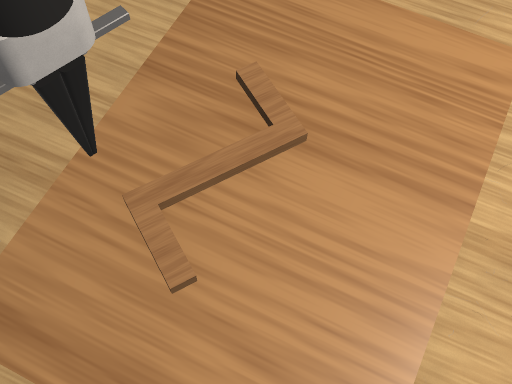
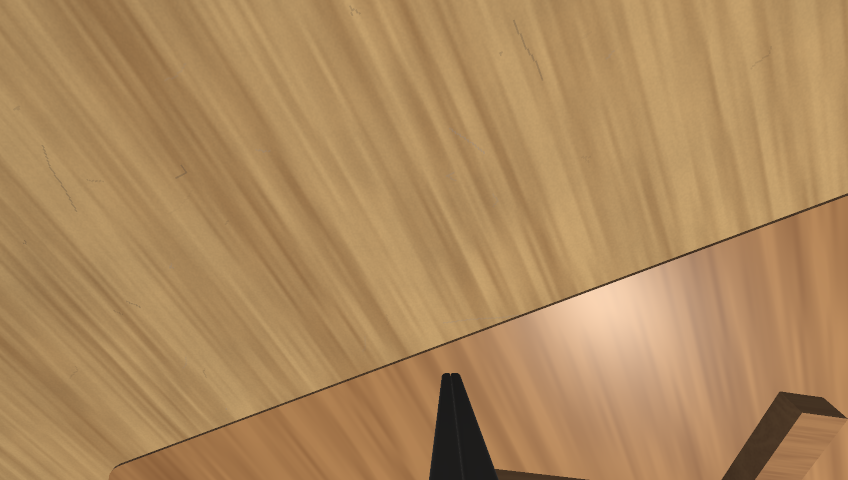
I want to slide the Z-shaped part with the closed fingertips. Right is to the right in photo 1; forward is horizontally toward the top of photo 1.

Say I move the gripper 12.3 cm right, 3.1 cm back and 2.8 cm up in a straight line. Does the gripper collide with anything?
No.
